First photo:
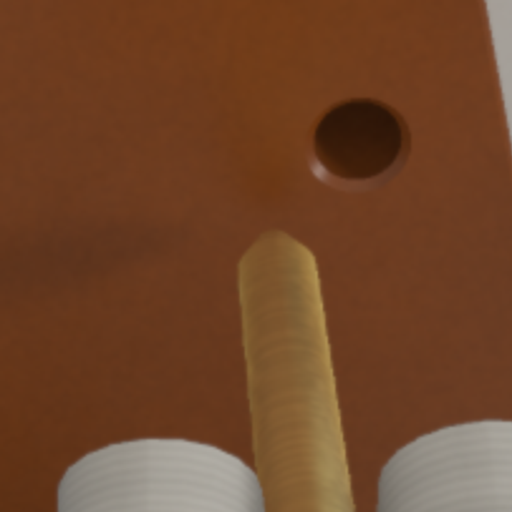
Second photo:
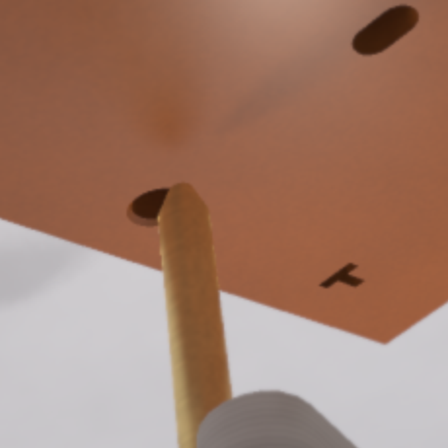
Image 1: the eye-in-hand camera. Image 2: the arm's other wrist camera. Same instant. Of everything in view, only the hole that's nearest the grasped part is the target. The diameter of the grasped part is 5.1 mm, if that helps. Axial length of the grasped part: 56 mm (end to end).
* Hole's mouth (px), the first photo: (358, 146)
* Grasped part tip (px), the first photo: (273, 245)
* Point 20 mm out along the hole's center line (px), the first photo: (375, 330)
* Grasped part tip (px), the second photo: (181, 189)
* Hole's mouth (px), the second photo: (158, 207)
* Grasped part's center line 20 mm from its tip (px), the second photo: (201, 376)
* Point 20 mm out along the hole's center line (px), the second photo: (185, 381)
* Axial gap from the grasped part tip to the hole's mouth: 3.3 mm
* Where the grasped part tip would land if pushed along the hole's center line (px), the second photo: (176, 163)
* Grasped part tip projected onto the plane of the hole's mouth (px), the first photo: (273, 217)
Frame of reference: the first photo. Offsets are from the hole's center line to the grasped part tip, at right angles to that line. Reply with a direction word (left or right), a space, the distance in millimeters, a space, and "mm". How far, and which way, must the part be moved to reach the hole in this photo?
right 5.8 mm
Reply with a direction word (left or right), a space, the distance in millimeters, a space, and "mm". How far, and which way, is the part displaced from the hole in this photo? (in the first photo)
left 5.8 mm
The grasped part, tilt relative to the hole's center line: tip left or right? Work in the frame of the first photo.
Left
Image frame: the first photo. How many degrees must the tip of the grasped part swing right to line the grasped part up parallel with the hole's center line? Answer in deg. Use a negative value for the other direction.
3
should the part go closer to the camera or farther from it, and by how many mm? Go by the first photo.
closer to the camera, 4.9 mm
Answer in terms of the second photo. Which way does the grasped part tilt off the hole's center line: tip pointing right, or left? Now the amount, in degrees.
Right, 3°
